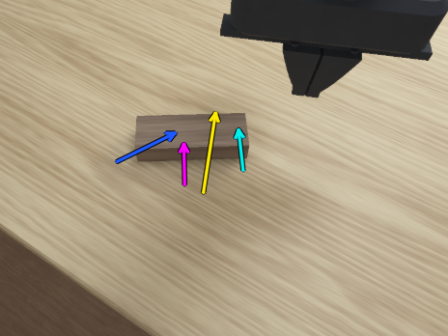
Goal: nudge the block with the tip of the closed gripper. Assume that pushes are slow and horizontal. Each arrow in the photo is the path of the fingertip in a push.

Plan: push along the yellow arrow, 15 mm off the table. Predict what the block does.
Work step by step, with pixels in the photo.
The push goes from (203, 192) to (215, 113).
In the photo, it goes mostly up.
The center of mass is at (191, 137).
The push's line passes right of the center of mass.
Pushing up, right of the center of mass, turns it counterclockwise.
Answer: It slides, and turns counterclockwise by about 45° (seen from above).
